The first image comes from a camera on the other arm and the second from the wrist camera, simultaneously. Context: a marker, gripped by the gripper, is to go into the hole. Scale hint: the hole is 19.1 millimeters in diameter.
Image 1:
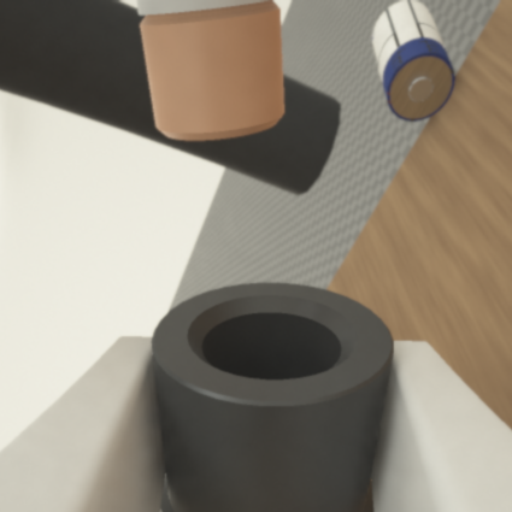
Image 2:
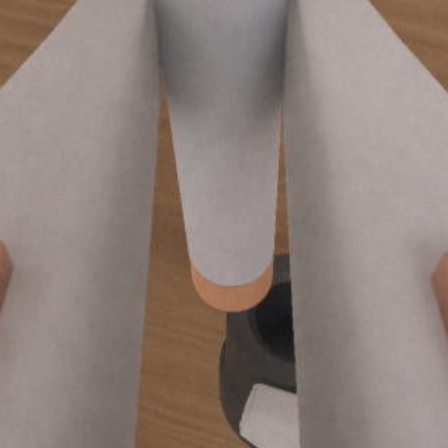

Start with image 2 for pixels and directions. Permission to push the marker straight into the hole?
No. Tilt the marker's back end 5 degrees further from the camera, pivoting on its leading end. Shift the marker 14.9 mm to the right and 5.0 mm further from the camera. Then guide it straight in.
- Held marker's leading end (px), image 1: x=220, y=126
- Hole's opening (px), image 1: x=271, y=332
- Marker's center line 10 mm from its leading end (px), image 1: x=211, y=34
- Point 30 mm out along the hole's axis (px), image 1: x=280, y=77
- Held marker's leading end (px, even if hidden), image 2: x=232, y=274
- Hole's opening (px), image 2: x=296, y=314
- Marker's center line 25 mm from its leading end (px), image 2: x=229, y=213
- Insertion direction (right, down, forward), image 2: [0.03, 0.72, 0.70]
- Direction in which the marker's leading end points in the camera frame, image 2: [0.07, 0.66, 0.74]
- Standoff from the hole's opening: 22.5 mm
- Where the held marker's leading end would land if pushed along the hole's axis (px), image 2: x=230, y=324
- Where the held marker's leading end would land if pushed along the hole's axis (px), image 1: x=224, y=287
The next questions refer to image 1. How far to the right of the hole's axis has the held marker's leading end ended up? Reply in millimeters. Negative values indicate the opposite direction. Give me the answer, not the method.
-6.9
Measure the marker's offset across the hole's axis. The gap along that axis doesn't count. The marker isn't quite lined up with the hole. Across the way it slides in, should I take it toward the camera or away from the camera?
toward
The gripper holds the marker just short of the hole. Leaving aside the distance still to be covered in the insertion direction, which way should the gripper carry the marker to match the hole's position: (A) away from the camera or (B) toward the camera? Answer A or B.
B
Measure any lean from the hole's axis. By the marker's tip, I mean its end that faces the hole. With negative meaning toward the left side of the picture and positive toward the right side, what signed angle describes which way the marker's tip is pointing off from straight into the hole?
+5°
